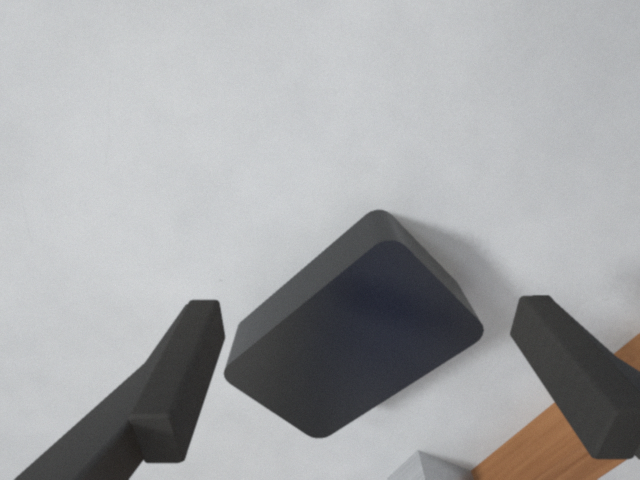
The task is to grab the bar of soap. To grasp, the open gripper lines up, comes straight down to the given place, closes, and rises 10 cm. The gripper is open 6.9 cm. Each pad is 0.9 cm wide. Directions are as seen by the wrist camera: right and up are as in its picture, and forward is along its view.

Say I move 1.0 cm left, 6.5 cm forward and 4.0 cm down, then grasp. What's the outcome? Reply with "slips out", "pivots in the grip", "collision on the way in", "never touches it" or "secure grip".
slips out

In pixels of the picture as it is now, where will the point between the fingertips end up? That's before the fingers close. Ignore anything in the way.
(322, 381)

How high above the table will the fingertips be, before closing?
1.3 cm
